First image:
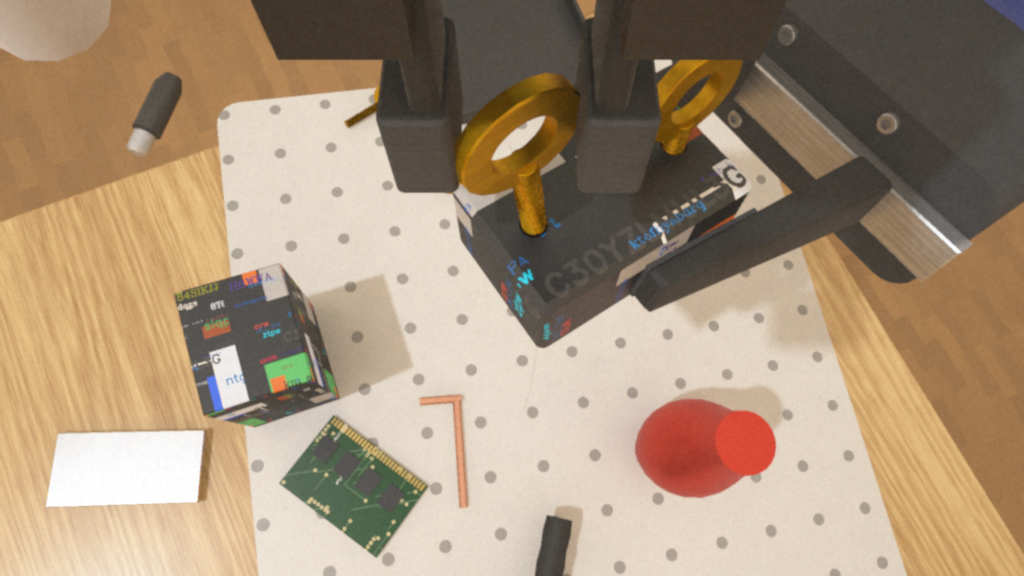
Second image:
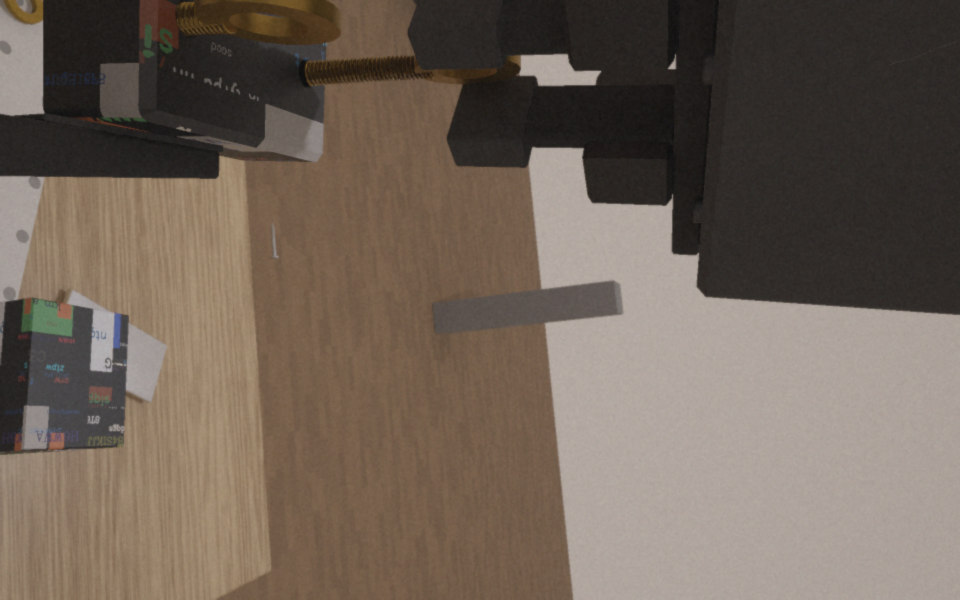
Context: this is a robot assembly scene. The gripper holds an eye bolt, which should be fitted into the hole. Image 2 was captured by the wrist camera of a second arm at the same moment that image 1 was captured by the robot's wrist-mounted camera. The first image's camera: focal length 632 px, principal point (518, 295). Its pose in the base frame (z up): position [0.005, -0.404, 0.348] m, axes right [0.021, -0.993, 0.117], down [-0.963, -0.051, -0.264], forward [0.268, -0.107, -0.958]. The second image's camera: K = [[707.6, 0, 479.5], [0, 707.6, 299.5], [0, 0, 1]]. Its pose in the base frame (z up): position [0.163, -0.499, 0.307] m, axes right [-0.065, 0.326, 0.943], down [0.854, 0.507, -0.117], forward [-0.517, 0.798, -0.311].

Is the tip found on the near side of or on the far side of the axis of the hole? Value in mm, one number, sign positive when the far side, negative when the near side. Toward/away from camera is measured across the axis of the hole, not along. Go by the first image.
0

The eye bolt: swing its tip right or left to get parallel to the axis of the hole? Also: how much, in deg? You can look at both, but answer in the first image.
5° left

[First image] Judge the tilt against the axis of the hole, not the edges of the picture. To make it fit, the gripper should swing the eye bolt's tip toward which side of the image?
Left

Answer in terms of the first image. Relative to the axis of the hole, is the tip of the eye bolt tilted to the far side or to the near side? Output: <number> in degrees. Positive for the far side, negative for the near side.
9

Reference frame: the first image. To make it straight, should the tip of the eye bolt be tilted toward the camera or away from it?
The tip should be tilted 9° toward the camera.
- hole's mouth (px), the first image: (533, 224)
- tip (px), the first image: (534, 223)
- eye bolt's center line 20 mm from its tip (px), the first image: (525, 177)
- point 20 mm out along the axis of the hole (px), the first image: (536, 162)
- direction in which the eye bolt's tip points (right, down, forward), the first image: [0.09, 0.26, 0.96]
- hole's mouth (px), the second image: (306, 73)
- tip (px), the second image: (308, 73)
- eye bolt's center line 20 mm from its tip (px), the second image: (404, 67)
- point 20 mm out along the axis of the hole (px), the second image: (396, 71)
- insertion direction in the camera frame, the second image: [-0.95, -0.08, 0.29]
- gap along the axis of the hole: 1 mm
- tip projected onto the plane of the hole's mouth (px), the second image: (306, 73)
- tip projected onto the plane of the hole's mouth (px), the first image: (534, 224)

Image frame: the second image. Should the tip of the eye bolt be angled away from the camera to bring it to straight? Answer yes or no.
yes

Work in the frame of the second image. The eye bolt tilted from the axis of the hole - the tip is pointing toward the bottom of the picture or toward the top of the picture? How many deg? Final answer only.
2° down
